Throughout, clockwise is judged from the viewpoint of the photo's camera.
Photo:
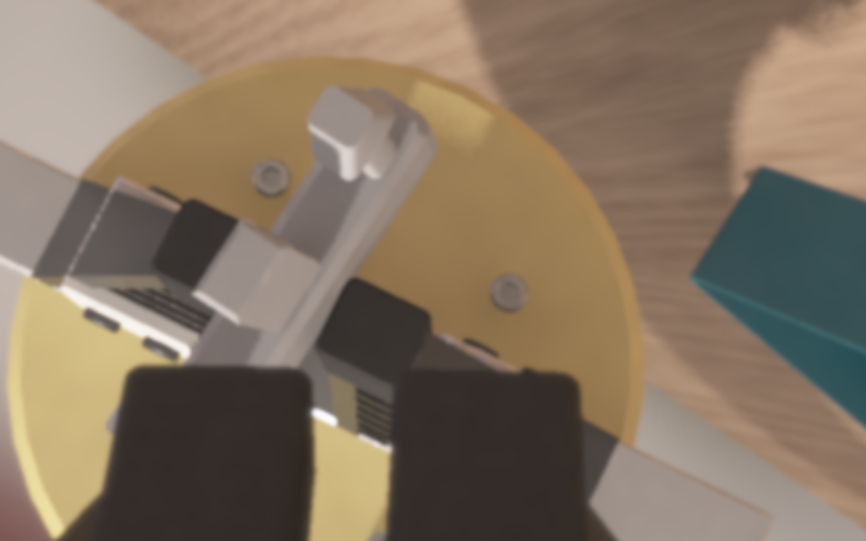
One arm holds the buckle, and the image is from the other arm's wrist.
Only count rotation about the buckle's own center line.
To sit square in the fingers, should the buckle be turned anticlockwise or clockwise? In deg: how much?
anticlockwise, 7 deg
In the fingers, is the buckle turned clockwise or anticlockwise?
clockwise
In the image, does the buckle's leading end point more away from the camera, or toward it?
toward
